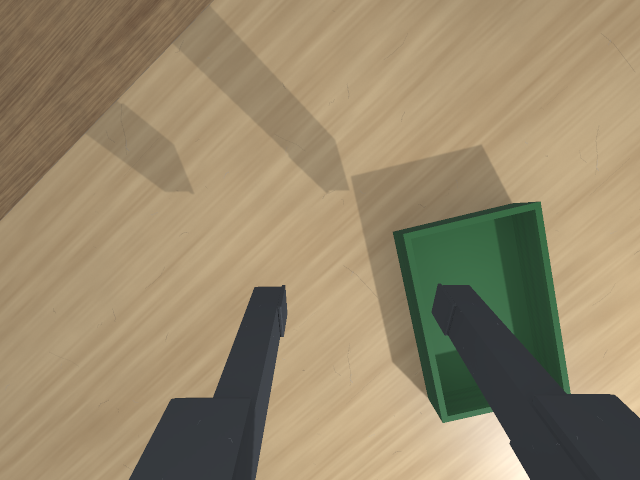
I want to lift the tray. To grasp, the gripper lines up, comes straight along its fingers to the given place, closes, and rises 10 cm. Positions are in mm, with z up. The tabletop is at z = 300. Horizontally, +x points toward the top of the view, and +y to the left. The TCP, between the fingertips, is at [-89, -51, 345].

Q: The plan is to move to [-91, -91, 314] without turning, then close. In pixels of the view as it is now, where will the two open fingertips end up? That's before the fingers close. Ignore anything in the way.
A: [353, 287] and [473, 286]

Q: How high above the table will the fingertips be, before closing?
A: 14 mm

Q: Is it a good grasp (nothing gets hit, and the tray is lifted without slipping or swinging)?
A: Yes

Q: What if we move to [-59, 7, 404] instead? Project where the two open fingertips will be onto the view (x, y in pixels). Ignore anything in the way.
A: [67, 263] and [330, 261]

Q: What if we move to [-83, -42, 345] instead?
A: [268, 289] and [416, 287]

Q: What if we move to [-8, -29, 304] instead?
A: [258, 160] and [377, 159]

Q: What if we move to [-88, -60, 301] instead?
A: [307, 277] and [419, 276]

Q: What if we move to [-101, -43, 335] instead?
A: [274, 313] and [410, 312]

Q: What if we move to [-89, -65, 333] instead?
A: [311, 292] and [447, 291]
